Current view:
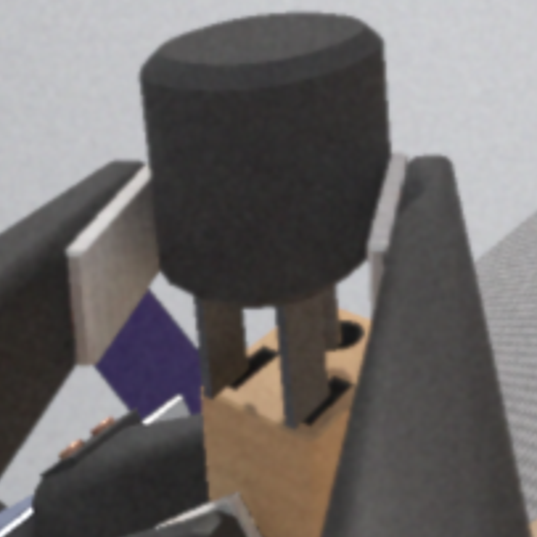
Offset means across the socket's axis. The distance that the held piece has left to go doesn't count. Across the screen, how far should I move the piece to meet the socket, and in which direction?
2.4 mm to the right

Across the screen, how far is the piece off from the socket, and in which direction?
2.4 mm to the left

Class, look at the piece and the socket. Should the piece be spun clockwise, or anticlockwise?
clockwise

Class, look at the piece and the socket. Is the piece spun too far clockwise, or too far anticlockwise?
anticlockwise

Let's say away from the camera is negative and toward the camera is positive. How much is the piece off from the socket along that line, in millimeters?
+6.3 mm

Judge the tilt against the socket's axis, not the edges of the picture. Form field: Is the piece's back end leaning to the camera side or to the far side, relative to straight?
The back end leans 2° to the far side.

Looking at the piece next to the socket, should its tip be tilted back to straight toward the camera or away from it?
Its tip should be tilted back away from the camera.

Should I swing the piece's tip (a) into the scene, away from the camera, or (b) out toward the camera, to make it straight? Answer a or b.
a
